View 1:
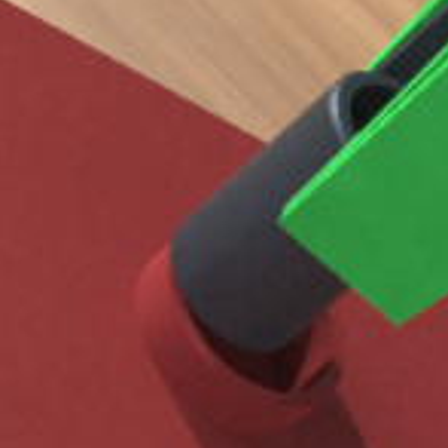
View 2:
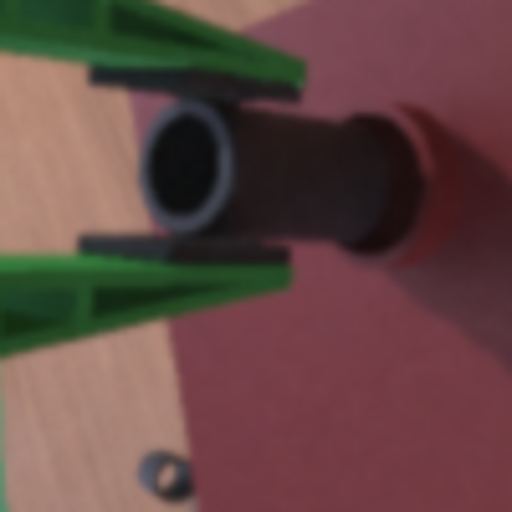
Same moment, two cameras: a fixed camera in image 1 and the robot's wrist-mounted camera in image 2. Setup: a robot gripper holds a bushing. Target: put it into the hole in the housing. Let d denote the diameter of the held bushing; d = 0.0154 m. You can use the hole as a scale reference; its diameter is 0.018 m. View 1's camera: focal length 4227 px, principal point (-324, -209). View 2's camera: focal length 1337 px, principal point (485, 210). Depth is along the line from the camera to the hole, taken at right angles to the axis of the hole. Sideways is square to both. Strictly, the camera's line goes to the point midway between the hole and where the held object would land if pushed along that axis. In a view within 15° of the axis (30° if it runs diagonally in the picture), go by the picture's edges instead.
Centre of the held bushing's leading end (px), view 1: (233, 282)
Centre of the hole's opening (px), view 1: (258, 310)
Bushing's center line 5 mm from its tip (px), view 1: (264, 255)
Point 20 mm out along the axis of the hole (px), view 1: (380, 207)
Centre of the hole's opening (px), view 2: (366, 184)
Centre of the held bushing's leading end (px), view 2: (340, 183)
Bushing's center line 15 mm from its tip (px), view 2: (255, 173)
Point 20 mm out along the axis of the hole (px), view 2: (250, 182)
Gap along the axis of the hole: 0.6 mm
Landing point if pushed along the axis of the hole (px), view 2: (343, 183)
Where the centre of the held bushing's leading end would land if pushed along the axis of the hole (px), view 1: (230, 285)
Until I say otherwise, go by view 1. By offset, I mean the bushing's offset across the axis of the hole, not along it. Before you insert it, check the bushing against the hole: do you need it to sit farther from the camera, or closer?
Farther
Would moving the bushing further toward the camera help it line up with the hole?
No
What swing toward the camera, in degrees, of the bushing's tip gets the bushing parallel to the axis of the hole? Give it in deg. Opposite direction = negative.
-3
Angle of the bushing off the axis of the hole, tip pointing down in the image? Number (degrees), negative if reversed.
1
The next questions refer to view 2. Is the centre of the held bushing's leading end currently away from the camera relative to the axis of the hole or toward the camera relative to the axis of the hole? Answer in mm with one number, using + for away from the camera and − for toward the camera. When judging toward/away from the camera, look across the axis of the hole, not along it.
3.7
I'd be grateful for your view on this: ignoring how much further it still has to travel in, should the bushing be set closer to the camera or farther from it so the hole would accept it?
closer
